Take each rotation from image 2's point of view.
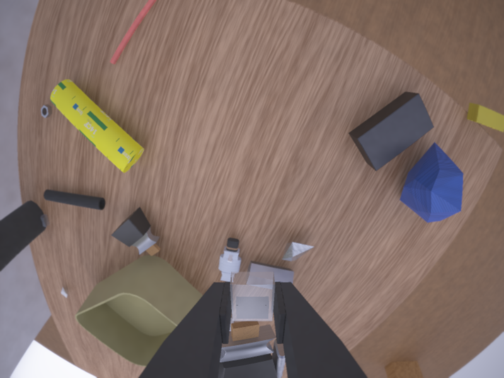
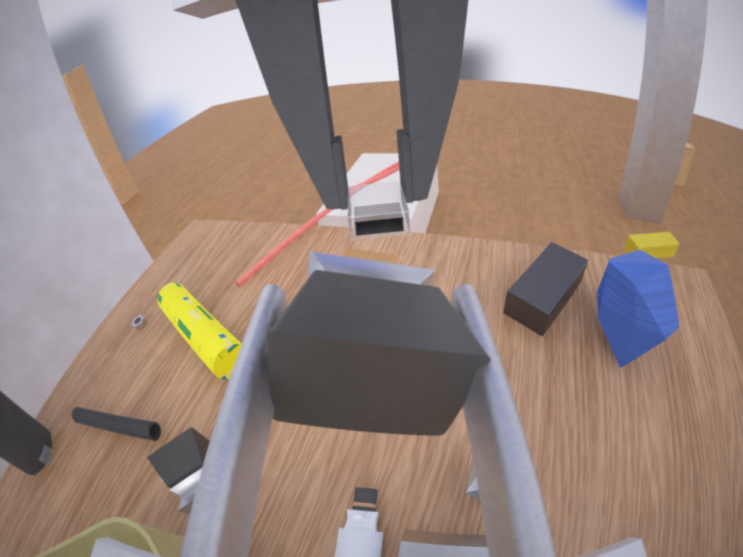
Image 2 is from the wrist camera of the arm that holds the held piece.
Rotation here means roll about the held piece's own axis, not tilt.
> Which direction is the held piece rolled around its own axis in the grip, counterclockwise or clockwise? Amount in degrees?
Clockwise, 10°
